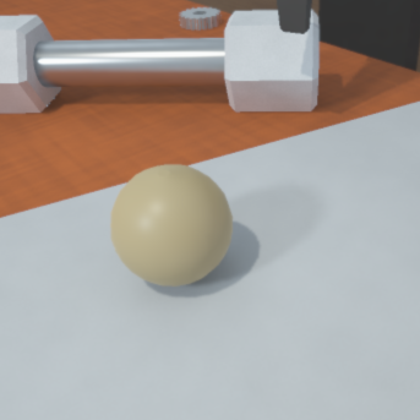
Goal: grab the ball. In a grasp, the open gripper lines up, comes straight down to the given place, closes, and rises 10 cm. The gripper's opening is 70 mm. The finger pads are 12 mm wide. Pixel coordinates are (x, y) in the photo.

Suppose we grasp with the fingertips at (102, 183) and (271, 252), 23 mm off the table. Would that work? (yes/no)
yes
